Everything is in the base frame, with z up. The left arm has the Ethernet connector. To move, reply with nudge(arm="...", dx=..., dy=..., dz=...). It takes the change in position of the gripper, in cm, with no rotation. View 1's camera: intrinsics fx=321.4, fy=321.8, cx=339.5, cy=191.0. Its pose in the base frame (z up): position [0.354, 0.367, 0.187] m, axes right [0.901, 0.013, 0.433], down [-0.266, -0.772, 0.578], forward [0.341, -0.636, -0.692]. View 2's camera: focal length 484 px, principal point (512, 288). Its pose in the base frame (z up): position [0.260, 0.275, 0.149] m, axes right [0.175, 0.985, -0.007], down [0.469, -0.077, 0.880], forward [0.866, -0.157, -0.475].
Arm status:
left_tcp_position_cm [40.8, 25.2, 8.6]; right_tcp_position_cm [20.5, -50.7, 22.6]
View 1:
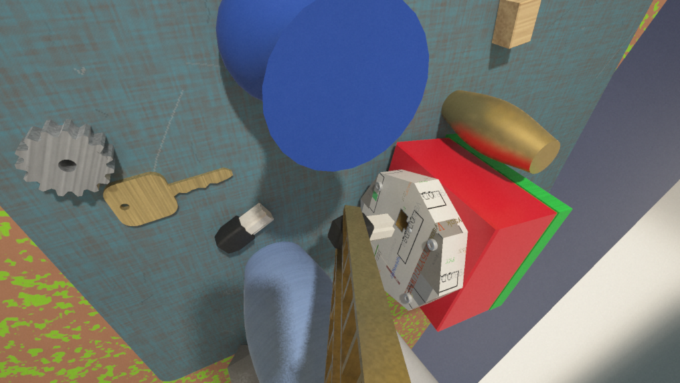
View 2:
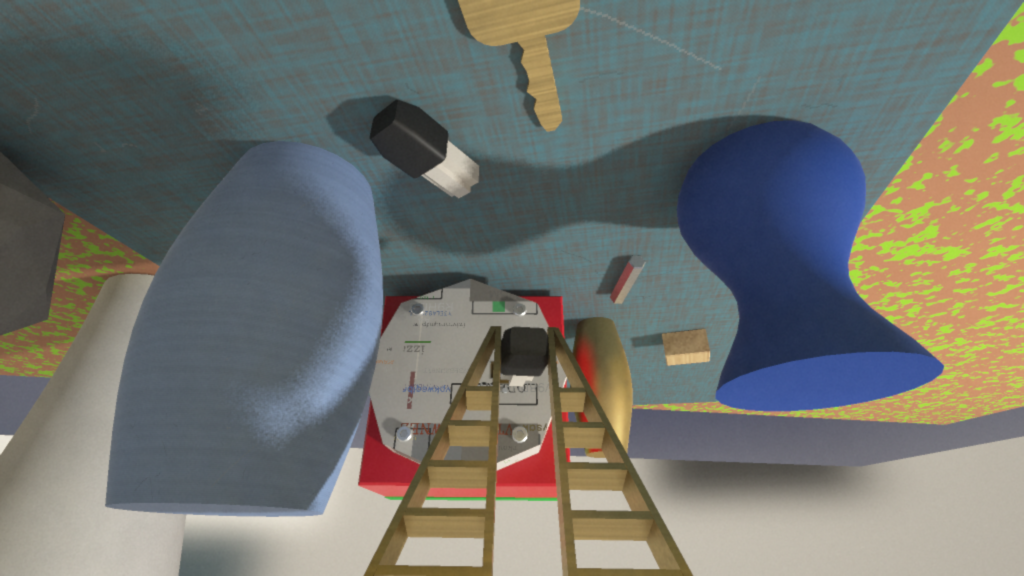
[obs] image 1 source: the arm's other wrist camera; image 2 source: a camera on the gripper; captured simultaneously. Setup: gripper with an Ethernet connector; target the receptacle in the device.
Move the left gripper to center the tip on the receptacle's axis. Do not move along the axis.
nudge(arm="left", dx=-0.1, dy=-0.4, dz=-0.6)
